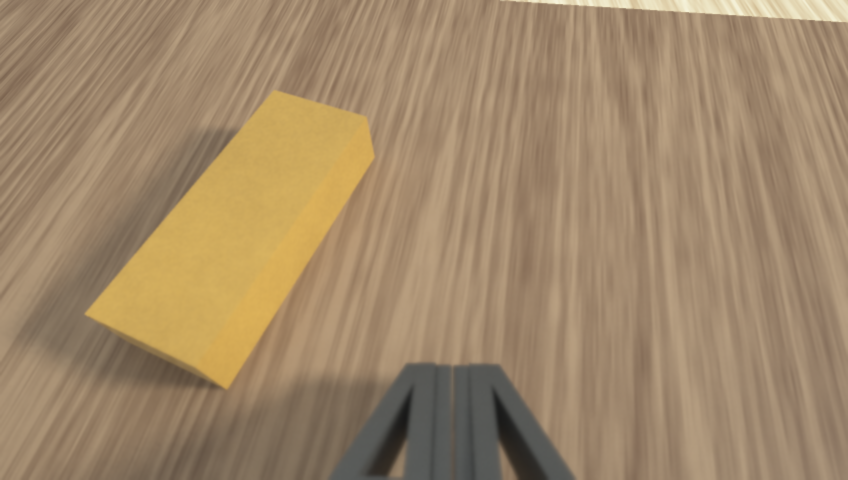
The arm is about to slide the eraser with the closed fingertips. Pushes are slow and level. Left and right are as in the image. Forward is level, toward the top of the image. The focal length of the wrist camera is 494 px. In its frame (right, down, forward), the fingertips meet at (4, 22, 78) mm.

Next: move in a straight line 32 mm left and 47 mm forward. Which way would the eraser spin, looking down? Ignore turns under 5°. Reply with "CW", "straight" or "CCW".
CCW

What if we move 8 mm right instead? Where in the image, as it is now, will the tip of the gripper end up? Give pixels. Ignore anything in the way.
(505, 381)
